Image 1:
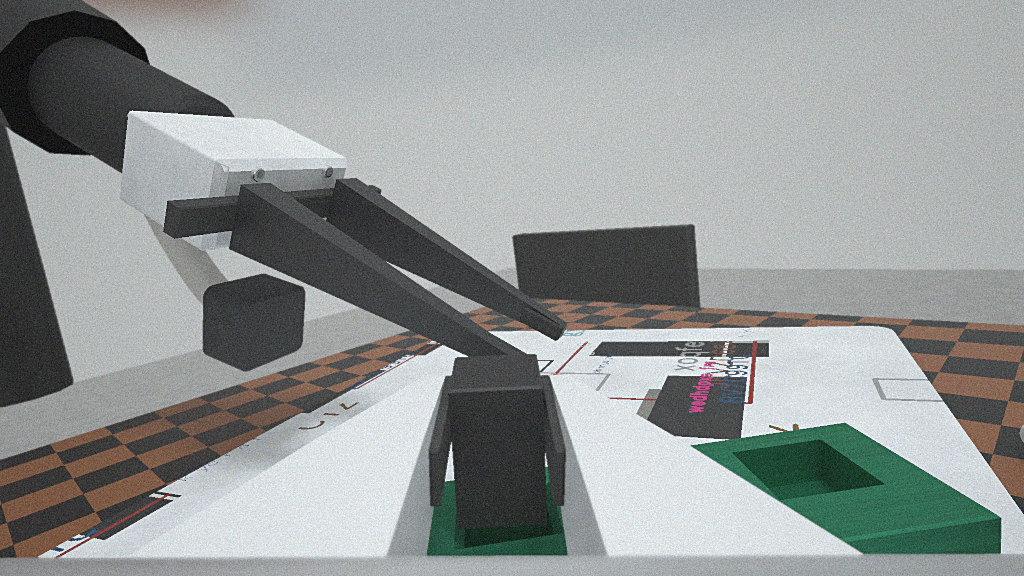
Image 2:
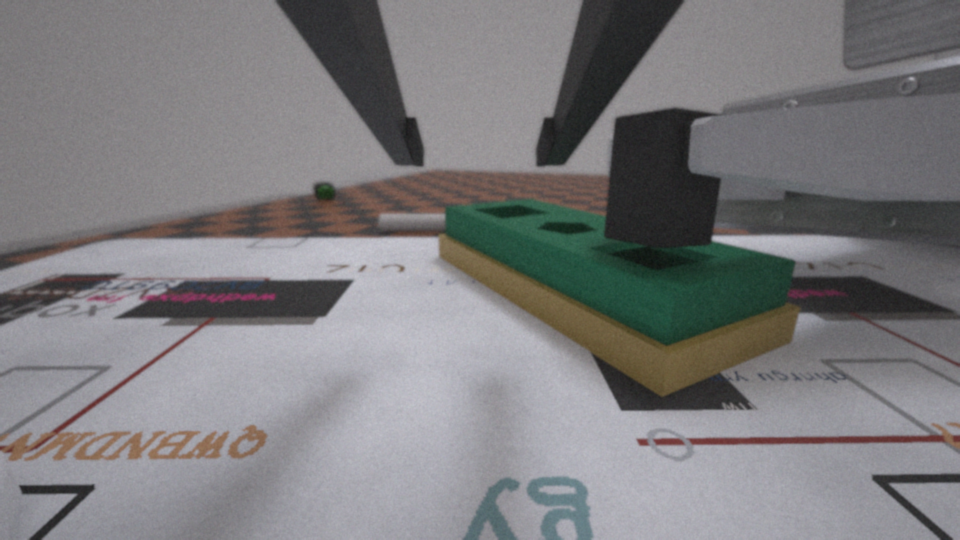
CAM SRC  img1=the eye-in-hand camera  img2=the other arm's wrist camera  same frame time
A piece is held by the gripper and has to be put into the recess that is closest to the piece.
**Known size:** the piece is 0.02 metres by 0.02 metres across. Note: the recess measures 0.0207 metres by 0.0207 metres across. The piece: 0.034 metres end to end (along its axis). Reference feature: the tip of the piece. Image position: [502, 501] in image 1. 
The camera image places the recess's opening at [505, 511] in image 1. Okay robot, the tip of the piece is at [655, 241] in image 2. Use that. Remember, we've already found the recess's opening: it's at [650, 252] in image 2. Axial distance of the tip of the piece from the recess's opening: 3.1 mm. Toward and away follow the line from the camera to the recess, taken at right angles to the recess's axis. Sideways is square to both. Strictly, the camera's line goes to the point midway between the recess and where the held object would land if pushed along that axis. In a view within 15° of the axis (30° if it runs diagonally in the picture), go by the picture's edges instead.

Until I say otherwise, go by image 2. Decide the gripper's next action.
Swing the piece's tail end 7 degrees closer to the camera, pivoting on its tip. Twist it 3 degrees counterclockwise, as seen from its tail end. Shift the piece 0.9 mm left. Then guide it straight in.
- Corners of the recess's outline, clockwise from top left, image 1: [464, 495], [542, 484], [553, 529], [463, 543]
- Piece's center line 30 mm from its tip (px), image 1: [496, 386]
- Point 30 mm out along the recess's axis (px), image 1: [489, 394]
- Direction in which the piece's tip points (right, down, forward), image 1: [0.04, 0.97, 0.24]
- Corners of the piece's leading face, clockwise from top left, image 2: [606, 238], [653, 236], [708, 245], [658, 248]
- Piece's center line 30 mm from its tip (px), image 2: [668, 130]
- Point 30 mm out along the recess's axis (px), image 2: [664, 142]
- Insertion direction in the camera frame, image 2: [0.00, 0.95, 0.31]
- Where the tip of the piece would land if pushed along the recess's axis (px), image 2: [654, 252]
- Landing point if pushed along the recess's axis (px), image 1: [503, 513]
